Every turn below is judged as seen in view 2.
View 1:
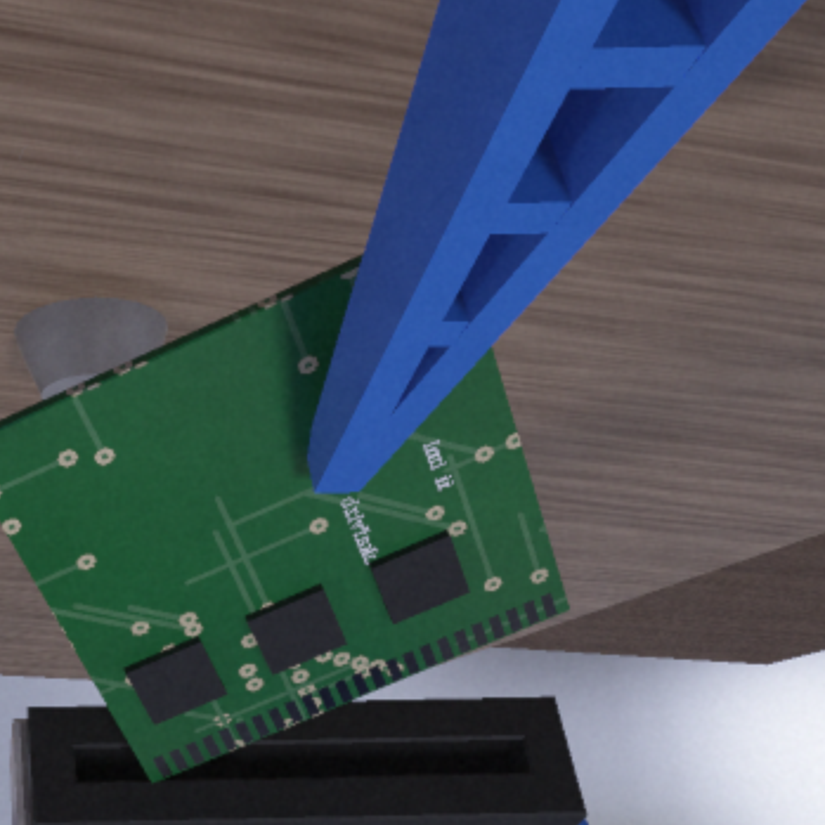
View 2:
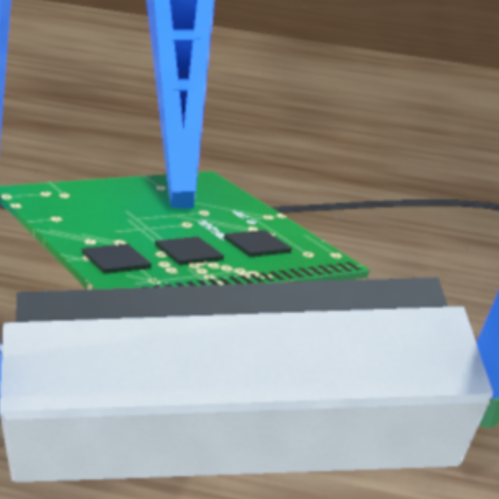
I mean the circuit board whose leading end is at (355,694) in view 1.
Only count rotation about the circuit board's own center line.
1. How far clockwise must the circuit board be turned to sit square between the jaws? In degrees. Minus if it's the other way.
-7.1
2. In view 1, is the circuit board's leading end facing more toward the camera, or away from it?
Away
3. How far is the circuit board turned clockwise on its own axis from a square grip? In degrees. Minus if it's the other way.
7.1
